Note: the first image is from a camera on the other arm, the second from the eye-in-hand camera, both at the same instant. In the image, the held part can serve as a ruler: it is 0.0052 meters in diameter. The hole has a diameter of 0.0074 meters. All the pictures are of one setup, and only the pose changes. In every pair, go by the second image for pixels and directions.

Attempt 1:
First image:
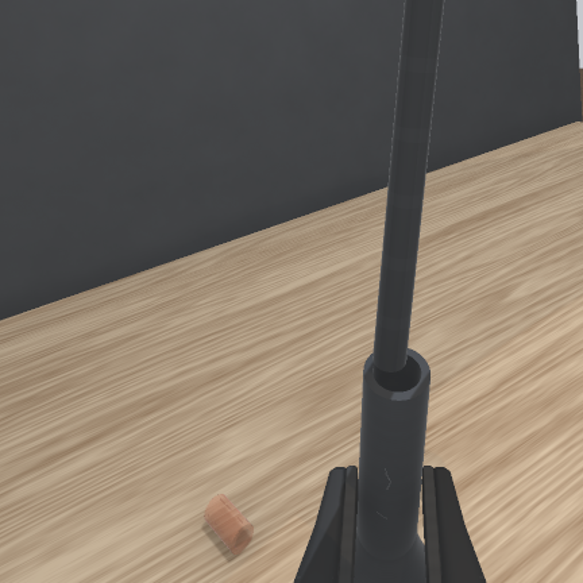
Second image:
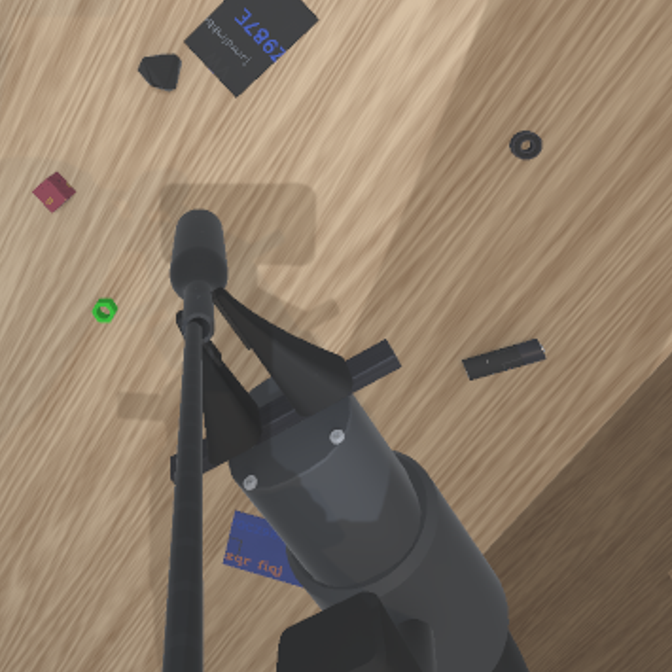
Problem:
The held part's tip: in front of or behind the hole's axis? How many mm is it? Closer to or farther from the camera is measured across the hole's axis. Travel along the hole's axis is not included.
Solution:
0.0 mm
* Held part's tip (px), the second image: (193, 330)
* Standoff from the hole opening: 1.3 mm

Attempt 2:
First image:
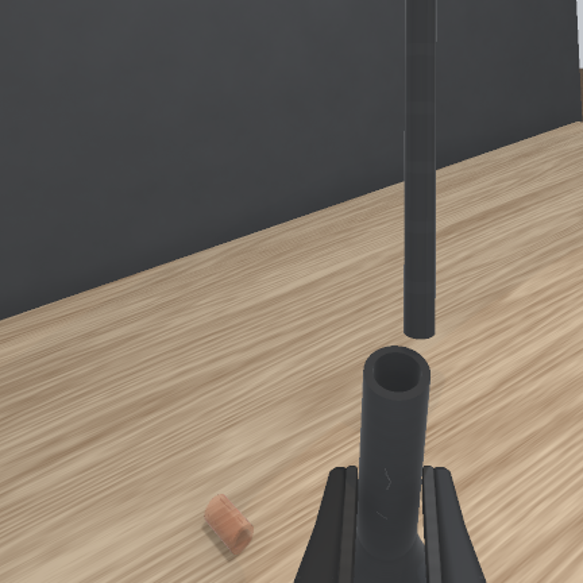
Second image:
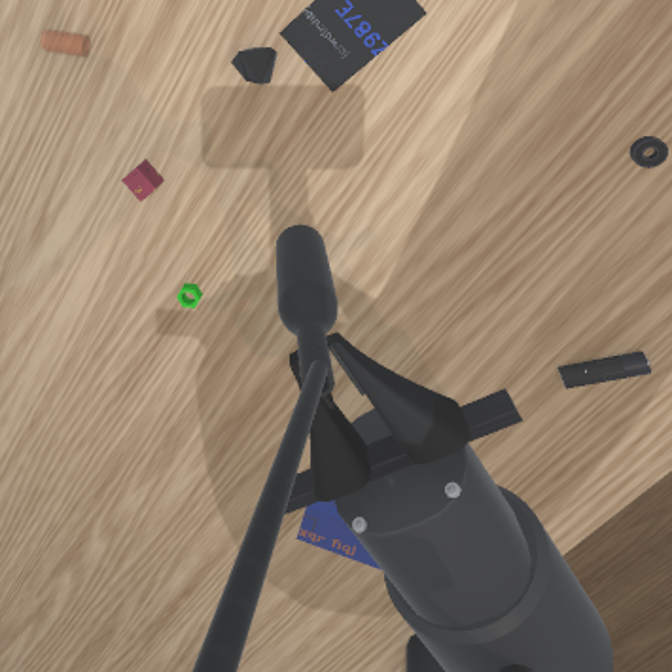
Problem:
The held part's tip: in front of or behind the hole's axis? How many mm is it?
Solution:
6.5 mm in front
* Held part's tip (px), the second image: (319, 367)
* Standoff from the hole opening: 2.5 mm
